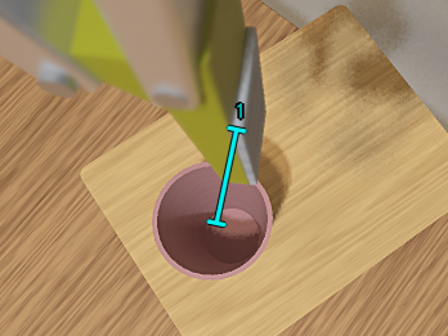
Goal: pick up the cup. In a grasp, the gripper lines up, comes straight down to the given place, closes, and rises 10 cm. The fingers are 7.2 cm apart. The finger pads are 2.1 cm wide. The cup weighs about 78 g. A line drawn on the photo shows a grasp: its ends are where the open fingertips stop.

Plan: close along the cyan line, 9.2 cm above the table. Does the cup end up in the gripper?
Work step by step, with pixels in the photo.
Open fingertips: (216, 223) and (236, 129)
Way in: clear.
The fingers overlap it by 0.7 cm from their tips.
Width at the pads: 0.6 cm
Once gripped, the pads press on it about 10° from head-on.
Weight: about 78 g
Center of mass: (224, 229), 4.0 cm horizontally from the middle of where it's gripped
The pads can hold that.
Answer: Yes
